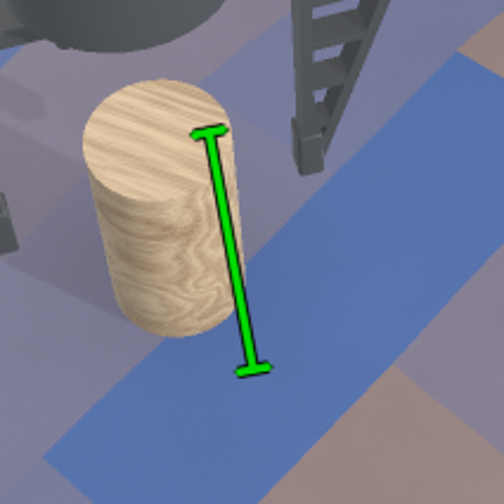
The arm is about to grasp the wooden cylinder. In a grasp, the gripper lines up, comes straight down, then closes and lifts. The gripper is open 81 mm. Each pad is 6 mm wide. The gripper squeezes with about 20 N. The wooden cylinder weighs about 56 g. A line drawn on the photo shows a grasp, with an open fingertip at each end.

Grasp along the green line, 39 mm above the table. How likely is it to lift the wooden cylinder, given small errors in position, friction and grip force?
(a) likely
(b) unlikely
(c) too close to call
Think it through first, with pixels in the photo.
Open fingertips: (209, 132) and (253, 369)
Way in: clear.
The fingers overlap it by 35 mm from their tips.
They only catch its edge, so the first finger pushes it aside.
Answer: b
